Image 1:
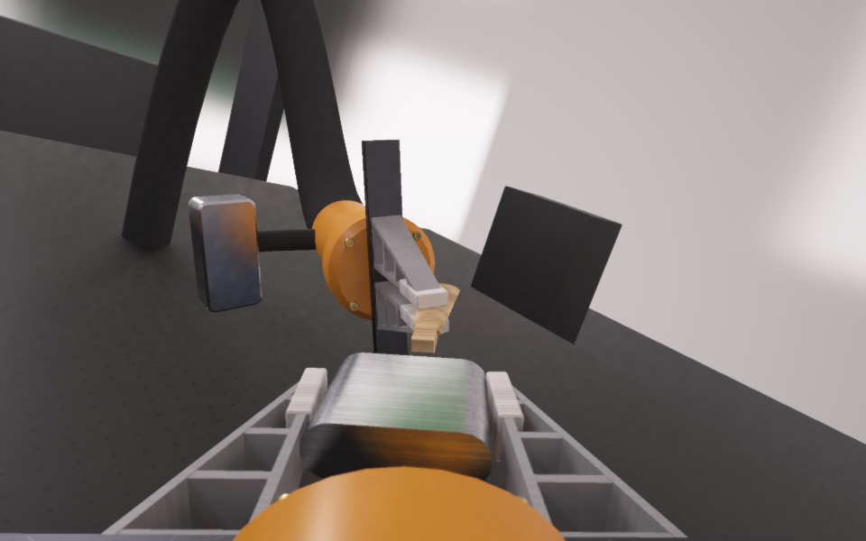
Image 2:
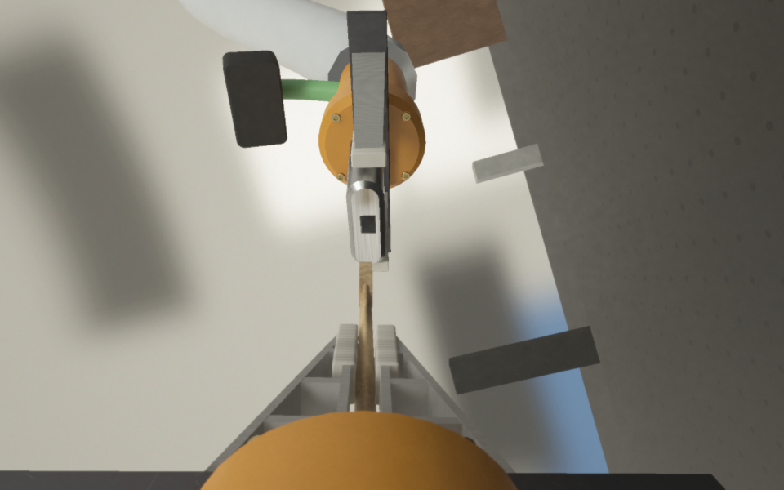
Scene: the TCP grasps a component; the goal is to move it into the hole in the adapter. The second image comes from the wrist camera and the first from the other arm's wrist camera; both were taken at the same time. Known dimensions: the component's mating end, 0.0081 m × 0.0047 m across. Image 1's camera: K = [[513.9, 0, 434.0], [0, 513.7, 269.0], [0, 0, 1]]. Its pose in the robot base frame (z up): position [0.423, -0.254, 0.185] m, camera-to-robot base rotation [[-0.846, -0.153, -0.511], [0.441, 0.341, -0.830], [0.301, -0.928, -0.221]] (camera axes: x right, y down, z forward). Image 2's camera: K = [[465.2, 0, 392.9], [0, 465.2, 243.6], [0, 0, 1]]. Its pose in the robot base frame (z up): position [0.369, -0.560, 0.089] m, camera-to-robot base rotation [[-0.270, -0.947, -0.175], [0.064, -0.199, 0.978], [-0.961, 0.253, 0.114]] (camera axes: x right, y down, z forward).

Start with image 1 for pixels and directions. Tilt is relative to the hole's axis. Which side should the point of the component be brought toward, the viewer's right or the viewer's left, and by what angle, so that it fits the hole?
The viewer's right, 2°
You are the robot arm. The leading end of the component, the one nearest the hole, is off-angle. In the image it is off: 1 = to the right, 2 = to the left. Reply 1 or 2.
2
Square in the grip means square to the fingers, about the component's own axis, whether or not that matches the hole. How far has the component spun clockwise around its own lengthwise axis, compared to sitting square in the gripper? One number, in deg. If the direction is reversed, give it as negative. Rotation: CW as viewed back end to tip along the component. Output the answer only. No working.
-2
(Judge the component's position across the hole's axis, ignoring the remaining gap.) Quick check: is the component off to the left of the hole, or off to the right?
It's off to the right.
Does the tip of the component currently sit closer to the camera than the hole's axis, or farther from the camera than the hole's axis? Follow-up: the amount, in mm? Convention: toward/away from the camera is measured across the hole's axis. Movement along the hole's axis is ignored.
closer, 1 mm
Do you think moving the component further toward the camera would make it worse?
Yes
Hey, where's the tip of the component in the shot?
x=422, y=346
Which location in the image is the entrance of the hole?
x=405, y=377
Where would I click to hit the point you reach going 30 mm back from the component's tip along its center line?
x=431, y=316
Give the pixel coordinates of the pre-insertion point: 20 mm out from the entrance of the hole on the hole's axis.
x=412, y=349
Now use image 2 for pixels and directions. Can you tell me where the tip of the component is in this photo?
x=366, y=268
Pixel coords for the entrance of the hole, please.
x=368, y=224
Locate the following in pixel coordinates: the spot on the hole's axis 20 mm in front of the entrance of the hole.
x=367, y=258
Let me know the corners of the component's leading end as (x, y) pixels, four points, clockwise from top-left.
x=359, y=261, x=372, y=261, x=372, y=275, x=360, y=275
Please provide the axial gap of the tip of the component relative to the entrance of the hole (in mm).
22 mm
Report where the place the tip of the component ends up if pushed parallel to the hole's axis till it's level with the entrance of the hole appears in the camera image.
x=366, y=231
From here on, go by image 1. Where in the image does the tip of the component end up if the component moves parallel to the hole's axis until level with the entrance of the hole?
x=416, y=375
